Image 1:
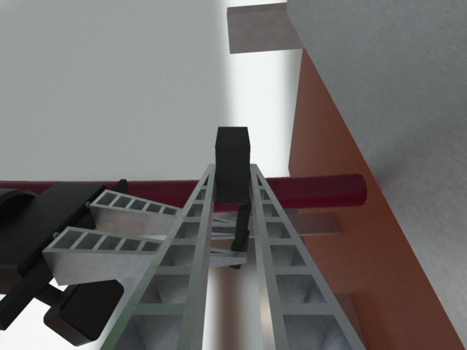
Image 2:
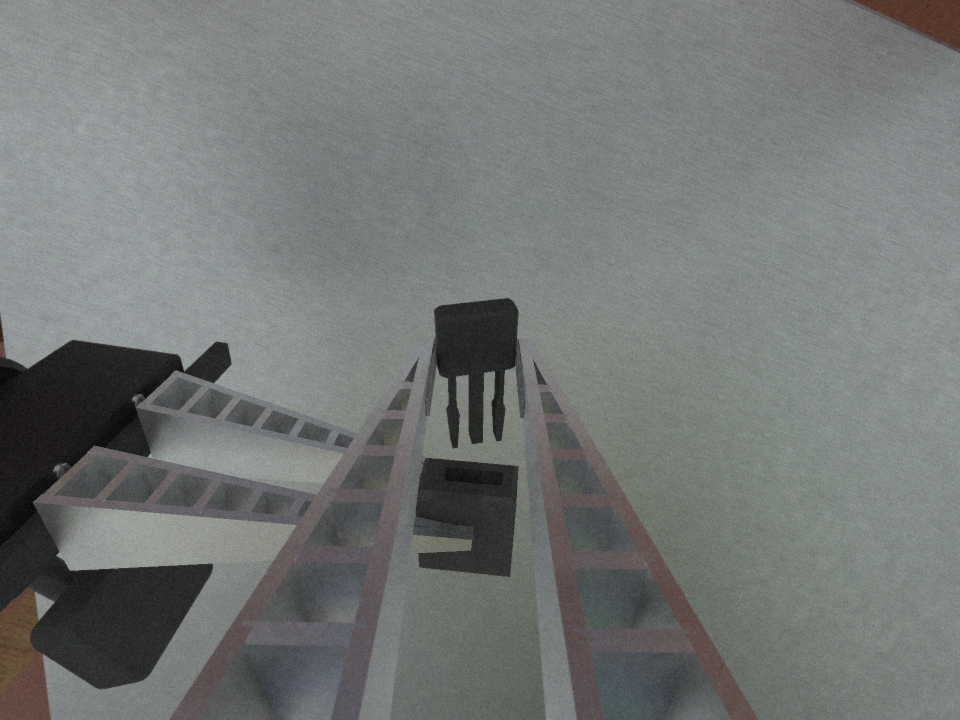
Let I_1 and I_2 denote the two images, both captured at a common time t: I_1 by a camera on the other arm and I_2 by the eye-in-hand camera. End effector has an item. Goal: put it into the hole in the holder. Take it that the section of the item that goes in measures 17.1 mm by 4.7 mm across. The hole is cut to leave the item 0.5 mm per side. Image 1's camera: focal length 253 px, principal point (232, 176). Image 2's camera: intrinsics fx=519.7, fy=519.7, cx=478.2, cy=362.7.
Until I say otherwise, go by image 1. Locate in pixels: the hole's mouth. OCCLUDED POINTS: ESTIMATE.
(233, 190)

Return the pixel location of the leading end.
(245, 202)

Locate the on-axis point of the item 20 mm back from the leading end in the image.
(242, 228)

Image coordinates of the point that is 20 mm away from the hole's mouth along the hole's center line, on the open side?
(233, 217)

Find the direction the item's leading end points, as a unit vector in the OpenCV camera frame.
[0.08, -0.88, -0.47]

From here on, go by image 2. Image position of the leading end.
(475, 439)

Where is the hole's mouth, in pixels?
(473, 476)

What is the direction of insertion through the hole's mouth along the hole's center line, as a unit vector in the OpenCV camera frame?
[-0.02, 0.84, 0.54]

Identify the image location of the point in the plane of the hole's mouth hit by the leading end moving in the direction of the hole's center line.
(475, 460)

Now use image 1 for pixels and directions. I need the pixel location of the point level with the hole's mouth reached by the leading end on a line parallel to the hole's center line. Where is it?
(245, 190)

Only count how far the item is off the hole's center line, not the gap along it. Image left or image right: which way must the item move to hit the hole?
Image left

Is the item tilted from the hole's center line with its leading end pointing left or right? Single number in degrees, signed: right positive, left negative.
4.6

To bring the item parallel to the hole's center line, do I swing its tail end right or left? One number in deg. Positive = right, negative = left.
4.6

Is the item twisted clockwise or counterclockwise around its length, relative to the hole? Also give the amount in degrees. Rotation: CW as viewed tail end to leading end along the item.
18.7 degrees counterclockwise

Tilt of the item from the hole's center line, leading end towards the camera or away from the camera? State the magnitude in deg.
0.5 degrees away

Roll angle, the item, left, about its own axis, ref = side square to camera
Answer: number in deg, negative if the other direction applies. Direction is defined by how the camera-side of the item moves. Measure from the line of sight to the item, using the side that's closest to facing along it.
12.1

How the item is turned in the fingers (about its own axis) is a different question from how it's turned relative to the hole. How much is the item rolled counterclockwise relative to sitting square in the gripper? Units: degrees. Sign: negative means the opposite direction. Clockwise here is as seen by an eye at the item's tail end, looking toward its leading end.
13.2

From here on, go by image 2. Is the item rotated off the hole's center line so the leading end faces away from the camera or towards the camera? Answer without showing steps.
away

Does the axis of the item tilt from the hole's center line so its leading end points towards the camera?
no
